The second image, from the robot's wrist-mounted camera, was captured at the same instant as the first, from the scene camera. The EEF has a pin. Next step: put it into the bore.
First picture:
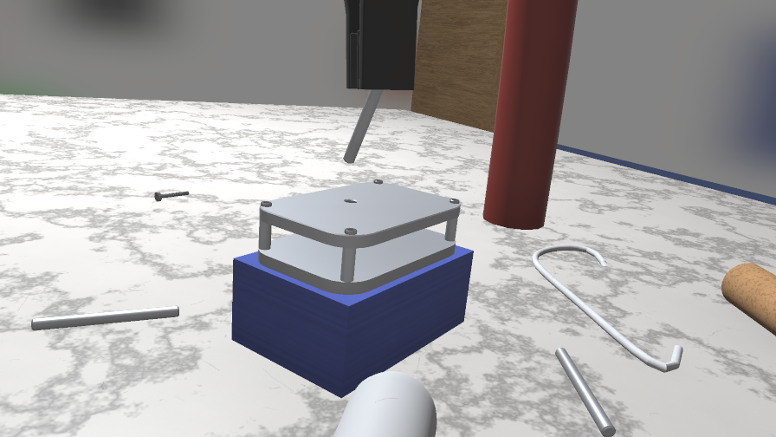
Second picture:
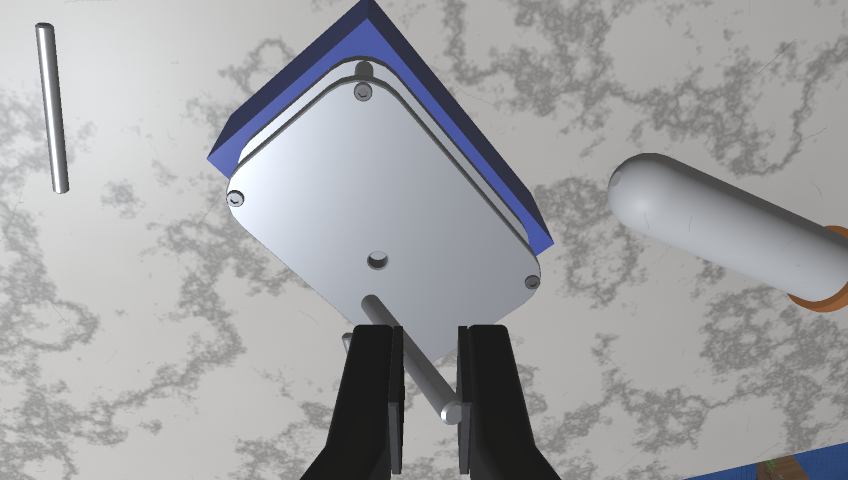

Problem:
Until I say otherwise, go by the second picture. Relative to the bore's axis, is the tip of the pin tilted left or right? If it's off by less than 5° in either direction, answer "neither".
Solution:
Left

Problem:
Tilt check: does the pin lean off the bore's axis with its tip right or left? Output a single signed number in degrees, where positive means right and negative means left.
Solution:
-16

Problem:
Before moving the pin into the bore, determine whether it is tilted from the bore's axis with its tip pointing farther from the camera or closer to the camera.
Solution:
Farther

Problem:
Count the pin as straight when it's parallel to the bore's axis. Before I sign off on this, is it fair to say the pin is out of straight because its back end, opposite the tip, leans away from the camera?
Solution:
No

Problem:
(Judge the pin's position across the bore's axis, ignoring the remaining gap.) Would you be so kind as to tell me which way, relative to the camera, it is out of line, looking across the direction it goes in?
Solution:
Away from the camera

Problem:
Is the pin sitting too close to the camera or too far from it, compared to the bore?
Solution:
Too far

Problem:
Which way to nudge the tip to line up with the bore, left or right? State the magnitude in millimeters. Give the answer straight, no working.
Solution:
Right, 2.3 mm

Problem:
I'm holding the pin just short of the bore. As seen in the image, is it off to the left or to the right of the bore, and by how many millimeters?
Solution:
To the left, 2.3 mm
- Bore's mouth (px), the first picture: (350, 201)
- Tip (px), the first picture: (348, 161)
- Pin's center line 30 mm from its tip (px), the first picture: (373, 99)
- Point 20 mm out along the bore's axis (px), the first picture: (354, 156)
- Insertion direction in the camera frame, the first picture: [-0.09, 0.96, 0.27]
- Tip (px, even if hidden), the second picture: (369, 302)
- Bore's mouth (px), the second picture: (378, 260)
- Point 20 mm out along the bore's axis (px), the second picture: (378, 302)
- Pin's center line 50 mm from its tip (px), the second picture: (439, 393)
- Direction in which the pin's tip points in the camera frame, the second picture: [-0.36, -0.28, 0.89]
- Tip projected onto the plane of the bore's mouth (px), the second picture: (370, 267)
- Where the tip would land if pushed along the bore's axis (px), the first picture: (345, 199)
